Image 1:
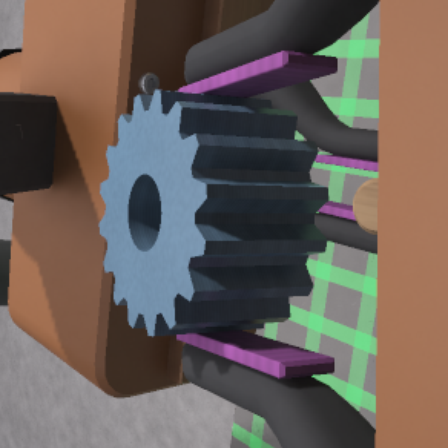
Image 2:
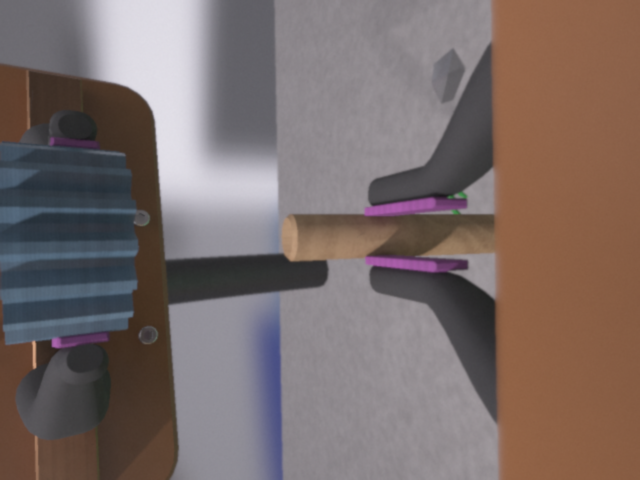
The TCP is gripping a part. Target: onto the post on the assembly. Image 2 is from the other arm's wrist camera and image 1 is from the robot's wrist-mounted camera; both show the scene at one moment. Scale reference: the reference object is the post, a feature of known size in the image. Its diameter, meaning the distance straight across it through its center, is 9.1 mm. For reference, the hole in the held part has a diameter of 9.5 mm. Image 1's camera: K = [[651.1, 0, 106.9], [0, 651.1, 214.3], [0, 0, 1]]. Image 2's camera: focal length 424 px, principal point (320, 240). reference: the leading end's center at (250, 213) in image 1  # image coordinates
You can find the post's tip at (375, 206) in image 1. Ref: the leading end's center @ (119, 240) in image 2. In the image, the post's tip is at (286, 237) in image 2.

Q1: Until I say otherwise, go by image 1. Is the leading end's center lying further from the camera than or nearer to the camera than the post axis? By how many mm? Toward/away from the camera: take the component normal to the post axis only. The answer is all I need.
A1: 0 mm
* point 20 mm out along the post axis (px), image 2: (176, 239)
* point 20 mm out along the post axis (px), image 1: (294, 211)
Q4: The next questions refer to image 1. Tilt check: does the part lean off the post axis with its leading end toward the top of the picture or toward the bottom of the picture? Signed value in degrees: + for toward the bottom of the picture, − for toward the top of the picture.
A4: 3.3
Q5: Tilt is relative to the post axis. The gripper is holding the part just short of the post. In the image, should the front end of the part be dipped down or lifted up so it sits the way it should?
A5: up
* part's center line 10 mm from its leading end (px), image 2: (49, 242)
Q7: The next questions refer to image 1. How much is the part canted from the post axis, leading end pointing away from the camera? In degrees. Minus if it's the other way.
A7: -13.6
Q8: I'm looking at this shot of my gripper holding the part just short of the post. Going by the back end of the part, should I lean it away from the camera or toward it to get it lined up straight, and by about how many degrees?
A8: Toward the camera, 13.6°
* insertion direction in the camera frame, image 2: [0.94, -0.02, 0.35]
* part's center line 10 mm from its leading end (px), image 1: (183, 213)
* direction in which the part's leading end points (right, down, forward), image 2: [0.83, -0.02, 0.56]
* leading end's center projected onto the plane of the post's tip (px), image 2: (286, 237)
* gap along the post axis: 29 mm
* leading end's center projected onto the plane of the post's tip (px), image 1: (376, 206)
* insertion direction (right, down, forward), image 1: [0.81, -0.04, 0.59]
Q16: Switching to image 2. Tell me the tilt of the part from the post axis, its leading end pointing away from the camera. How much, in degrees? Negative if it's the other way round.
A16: 14.0
